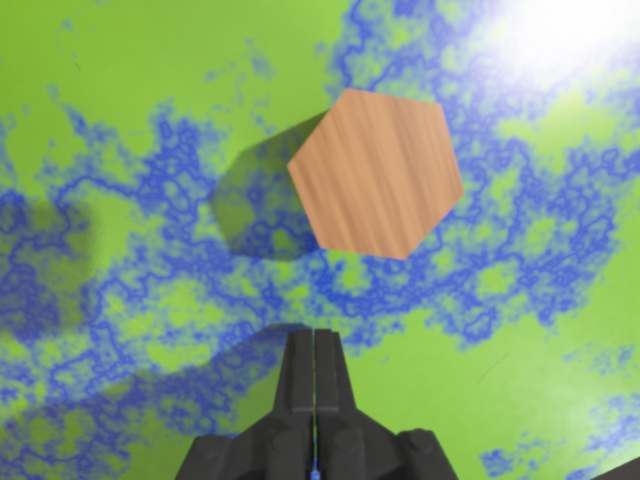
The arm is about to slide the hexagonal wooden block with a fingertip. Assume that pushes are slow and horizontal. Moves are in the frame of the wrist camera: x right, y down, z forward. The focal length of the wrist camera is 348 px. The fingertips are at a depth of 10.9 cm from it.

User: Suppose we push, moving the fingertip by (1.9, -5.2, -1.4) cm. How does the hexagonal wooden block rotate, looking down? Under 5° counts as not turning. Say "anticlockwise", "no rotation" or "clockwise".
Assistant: anticlockwise
